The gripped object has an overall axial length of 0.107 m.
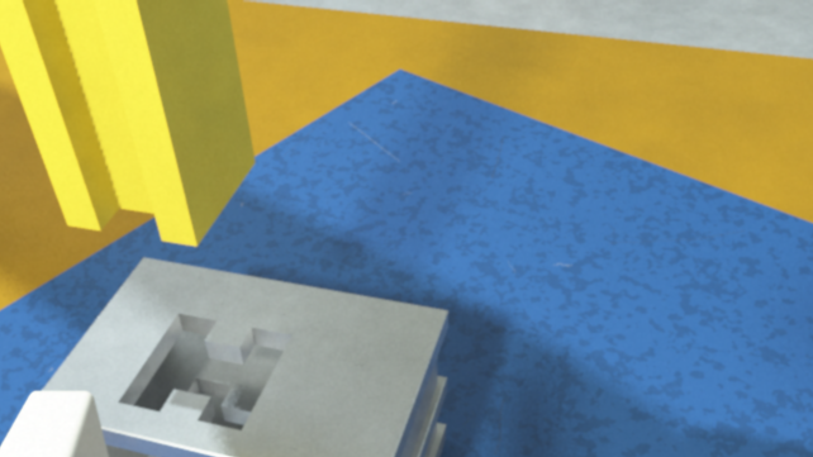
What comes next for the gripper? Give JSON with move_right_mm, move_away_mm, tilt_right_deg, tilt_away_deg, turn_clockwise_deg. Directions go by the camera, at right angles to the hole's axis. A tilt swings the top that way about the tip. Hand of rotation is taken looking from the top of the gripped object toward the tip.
{"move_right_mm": -0.3, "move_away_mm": 0.3, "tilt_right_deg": 1, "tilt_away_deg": 0, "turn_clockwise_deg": 0}
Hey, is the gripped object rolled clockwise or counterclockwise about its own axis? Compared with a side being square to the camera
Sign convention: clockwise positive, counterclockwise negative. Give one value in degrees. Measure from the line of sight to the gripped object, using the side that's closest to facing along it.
+36
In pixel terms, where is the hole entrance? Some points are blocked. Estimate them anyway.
[207, 367]
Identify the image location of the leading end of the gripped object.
[164, 193]
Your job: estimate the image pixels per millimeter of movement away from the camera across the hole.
2.6
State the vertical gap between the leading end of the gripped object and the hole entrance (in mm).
56.2
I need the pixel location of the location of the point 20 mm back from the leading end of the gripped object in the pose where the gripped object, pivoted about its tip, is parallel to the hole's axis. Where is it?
[143, 112]
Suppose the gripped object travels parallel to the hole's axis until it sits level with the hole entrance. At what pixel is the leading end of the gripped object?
[208, 368]
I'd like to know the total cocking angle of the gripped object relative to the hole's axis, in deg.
1
